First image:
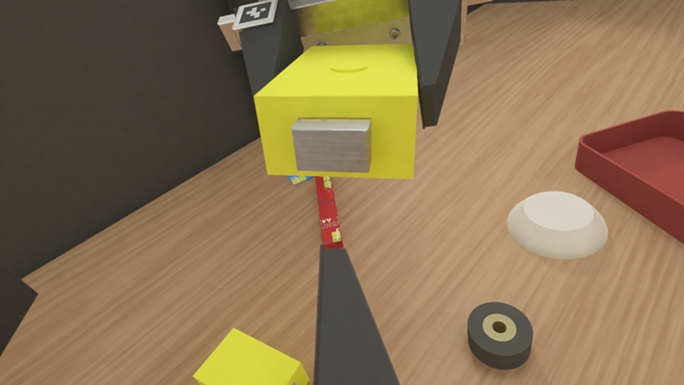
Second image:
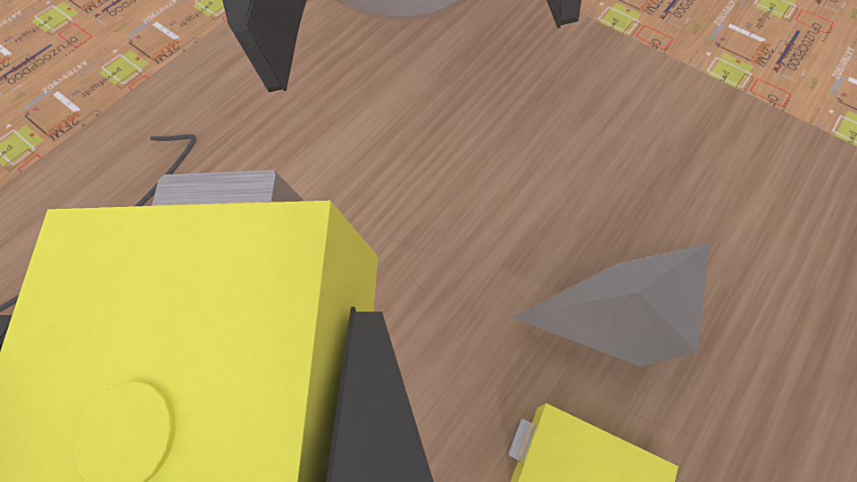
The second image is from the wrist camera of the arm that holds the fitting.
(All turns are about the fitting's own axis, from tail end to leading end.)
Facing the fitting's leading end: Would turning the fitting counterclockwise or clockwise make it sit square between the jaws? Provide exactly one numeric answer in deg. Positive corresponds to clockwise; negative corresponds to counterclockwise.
-8.1
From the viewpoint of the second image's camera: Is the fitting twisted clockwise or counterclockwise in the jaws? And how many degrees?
8.1° counterclockwise
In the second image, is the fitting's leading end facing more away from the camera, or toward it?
Away
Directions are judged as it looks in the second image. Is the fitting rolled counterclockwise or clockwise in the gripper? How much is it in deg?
8.1° counterclockwise
